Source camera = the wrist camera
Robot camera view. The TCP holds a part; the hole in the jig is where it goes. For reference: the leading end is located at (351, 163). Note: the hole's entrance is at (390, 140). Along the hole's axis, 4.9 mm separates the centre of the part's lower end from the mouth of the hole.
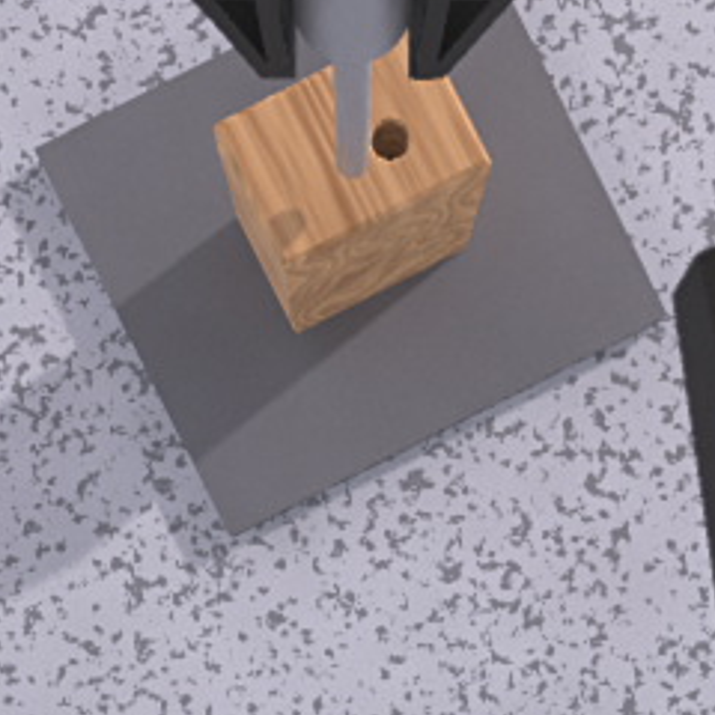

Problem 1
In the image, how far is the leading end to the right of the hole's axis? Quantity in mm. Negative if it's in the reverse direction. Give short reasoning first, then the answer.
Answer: Leading end at (351, 163), hole at (390, 140)
Gap along the axis ≈ 4.9 mm
Pushed straight in, it lands at (351, 176)
Its miss has a component of 36.7 px left
Scale that way ≈ 7.04 px/mm
Offset = 36.7 / 7.04 = 5.2 mm
=> -5.2
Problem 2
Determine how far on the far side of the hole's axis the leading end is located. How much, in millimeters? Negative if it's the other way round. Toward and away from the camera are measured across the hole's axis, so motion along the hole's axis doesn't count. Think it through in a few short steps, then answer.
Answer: Leading end at (351, 163), hole at (390, 140)
Gap along the axis ≈ 4.9 mm
Pushed straight in, it lands at (351, 176)
Its miss has a component of 38.3 px to the near side
Scale that way ≈ 7.11 px/mm
Offset = 38.3 / 7.11 = 5.4 mm
=> -5.4
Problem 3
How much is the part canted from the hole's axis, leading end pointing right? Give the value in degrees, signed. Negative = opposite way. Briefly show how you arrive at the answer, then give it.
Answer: Leading end at (351, 163)
30 mm back along its center line: (352, 62)
If it were straight, that would be at (352, 62)
The difference has a component of 0.0 px left
At about 8.86 px/mm, that's 0.0 / 8.86 = 0.0 mm
Its top leans asin(0.0 / 30) = 0° that way
=> 0
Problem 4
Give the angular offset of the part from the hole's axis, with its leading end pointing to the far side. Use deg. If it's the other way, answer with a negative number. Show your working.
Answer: If it were straight, the part would be seen about 21° from end-on
It's seen about 21° from end-on
Its top leans 21 - 21 = 0°
=> 0
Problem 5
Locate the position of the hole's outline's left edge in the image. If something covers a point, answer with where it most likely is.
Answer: (371, 139)
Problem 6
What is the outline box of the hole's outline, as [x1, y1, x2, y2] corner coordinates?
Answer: [371, 121, 408, 159]
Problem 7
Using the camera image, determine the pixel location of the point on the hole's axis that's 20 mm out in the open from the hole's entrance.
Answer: (395, 76)
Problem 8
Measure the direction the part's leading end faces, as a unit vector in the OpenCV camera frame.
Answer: [0.00, -0.02, 1.00]
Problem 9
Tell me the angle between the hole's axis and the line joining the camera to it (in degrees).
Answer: 22°
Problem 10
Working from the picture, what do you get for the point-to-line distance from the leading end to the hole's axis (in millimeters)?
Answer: 7.5 mm
